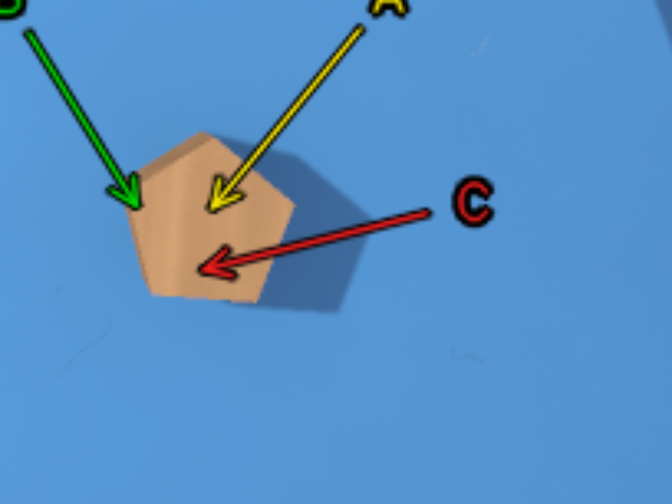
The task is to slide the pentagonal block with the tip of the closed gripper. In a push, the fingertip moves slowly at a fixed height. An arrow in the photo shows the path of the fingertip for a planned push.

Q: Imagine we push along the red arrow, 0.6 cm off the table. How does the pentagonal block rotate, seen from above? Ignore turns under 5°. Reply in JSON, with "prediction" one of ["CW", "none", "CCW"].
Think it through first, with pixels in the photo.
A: The push goes from (426, 213) to (204, 269).
In the photo, it goes mostly left.
The center of mass is at (202, 219). Projected to the push's height, it's at (198, 216).
The push's line passes below the center of mass.
Pushing left, below the center of mass, turns it clockwise.
Answer: {"prediction": "CW"}
